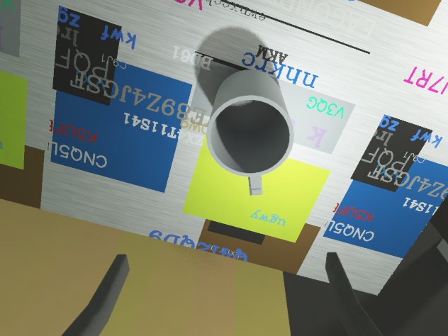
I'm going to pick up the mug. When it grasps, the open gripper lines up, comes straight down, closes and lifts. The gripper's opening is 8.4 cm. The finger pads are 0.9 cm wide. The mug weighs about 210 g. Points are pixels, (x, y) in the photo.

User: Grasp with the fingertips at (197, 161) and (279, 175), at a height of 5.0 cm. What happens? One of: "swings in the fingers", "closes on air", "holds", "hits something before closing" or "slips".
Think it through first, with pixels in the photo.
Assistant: Way in: clear.
The fingers overlap it by 3.3 cm from their tips.
Width at the pads: 1.2 cm
Once gripped, the pads press on it head-on.
Weight: about 210 g
Center of mass: (250, 123), 4.9 cm horizontally from the middle of where it's gripped
The pads can hold that.
Answer: holds
